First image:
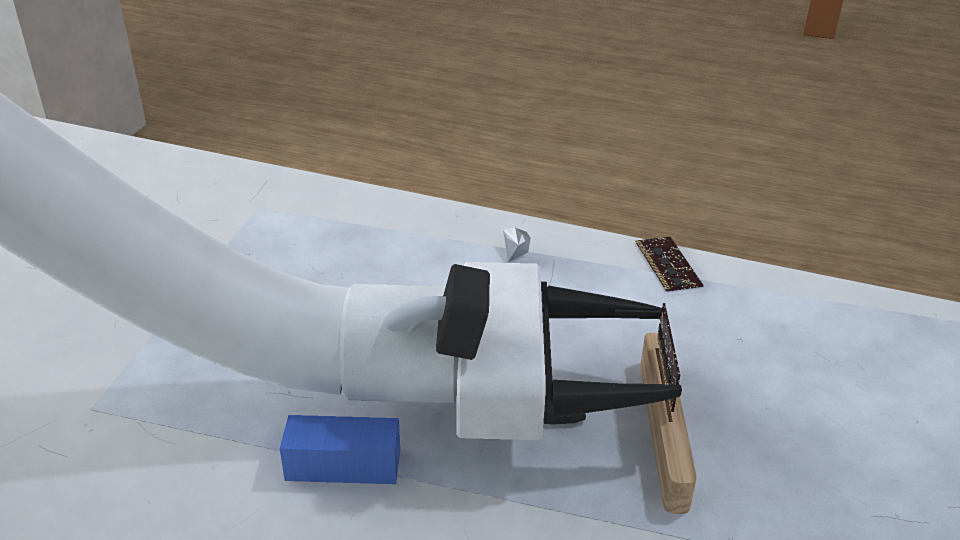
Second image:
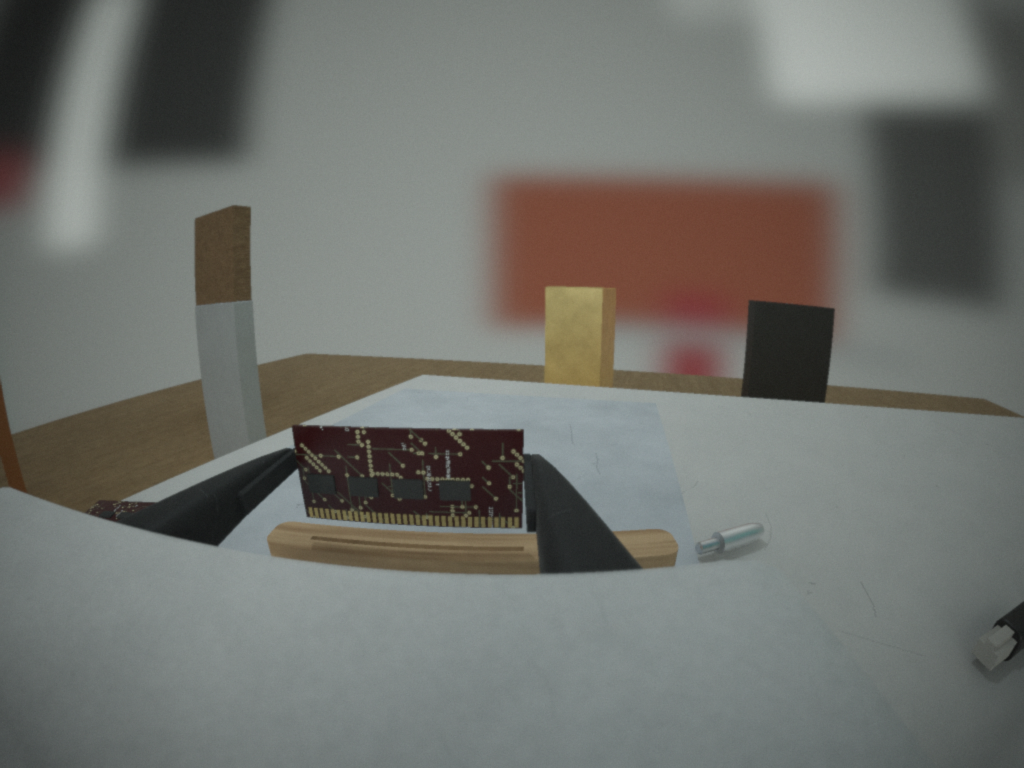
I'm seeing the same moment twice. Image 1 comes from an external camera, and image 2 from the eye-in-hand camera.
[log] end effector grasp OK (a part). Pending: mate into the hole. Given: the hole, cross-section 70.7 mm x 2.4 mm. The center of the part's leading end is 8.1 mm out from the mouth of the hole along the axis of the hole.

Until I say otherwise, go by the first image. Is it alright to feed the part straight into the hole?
Yes. It's lined up and straight, so guide it straight in.
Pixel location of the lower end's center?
x=665, y=374
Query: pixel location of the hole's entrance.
x=663, y=383
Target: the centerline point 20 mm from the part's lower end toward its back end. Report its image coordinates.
x=668, y=351
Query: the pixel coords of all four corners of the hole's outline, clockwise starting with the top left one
x=655, y=348, x=658, y=348, x=672, y=421, x=668, y=421
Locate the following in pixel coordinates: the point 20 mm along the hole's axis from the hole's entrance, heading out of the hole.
x=667, y=360
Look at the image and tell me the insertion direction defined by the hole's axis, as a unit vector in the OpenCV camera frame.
[-0.01, 0.81, 0.59]
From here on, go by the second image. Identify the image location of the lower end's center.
x=409, y=524
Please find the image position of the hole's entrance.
x=412, y=545
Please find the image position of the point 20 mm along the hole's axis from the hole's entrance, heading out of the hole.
x=406, y=490
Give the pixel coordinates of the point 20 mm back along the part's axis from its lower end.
x=403, y=465
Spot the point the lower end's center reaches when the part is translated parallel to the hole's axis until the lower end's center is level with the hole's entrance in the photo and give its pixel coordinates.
x=411, y=545
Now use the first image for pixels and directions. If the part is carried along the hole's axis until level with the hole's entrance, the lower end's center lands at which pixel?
x=663, y=383
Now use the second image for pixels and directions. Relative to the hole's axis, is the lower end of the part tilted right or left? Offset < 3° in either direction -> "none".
none
